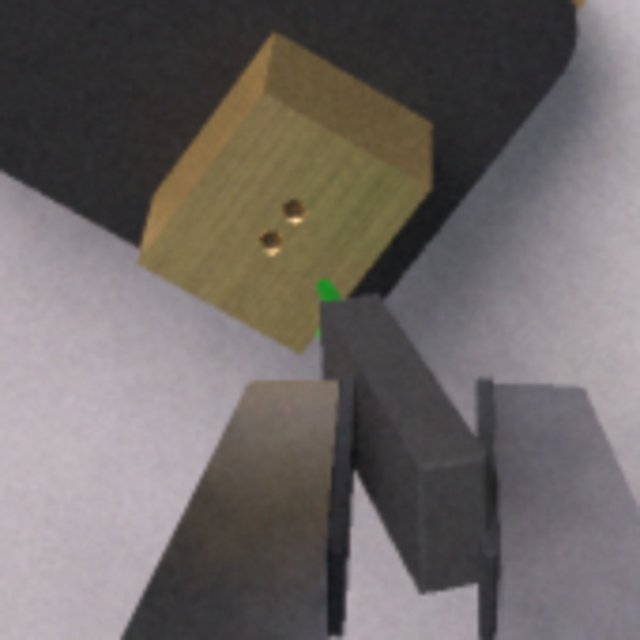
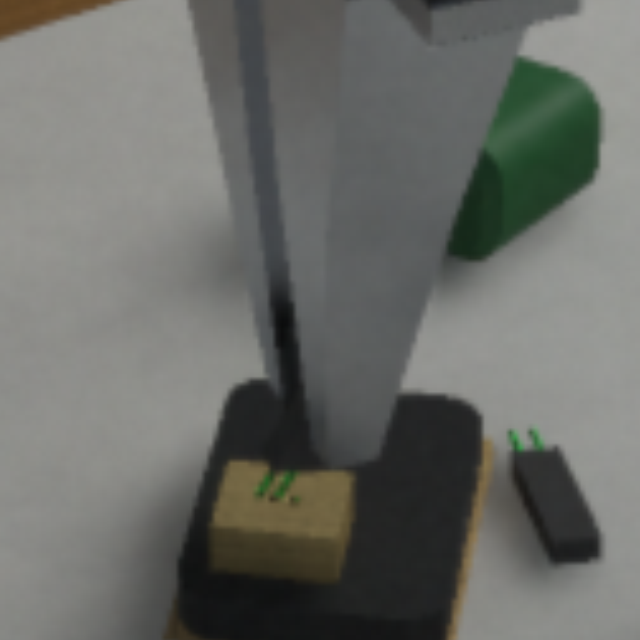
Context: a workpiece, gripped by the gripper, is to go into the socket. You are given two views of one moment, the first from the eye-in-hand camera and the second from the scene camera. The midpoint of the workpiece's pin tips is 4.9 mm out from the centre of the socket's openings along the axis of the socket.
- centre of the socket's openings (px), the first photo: [282, 226]
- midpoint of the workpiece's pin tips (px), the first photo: [324, 308]
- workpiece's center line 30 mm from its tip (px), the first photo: [434, 491]
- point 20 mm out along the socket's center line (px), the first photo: [257, 407]
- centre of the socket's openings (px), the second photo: [282, 499]
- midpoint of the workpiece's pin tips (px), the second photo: [269, 494]
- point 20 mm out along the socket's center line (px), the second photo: [282, 394]
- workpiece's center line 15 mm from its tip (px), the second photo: [306, 433]
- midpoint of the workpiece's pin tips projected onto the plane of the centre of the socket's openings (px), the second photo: [269, 520]
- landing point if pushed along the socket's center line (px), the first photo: [328, 267]
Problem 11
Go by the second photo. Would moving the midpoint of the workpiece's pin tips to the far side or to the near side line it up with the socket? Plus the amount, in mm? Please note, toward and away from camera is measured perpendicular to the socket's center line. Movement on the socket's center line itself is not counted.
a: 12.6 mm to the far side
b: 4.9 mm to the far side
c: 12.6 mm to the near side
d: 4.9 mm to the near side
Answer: b
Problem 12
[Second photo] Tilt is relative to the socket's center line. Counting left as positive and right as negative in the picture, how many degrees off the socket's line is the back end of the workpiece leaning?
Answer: -22°
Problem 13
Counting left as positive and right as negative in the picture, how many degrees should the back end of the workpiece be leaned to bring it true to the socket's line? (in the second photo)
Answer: 22°
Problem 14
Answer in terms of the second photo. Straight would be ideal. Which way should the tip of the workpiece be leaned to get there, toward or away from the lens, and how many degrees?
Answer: Toward the lens, 10°
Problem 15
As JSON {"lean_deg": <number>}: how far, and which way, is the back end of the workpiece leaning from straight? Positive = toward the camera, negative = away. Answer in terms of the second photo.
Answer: {"lean_deg": 10}
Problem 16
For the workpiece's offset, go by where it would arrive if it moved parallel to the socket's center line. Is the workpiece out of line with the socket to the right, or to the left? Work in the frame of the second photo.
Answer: left
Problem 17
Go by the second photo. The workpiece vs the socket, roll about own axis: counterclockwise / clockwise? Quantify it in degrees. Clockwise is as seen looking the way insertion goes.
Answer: counterclockwise, 33 degrees
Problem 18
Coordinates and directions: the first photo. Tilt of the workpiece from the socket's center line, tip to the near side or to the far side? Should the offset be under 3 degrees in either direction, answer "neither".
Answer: far side
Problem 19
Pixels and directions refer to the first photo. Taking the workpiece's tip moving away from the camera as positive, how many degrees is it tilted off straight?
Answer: 19°
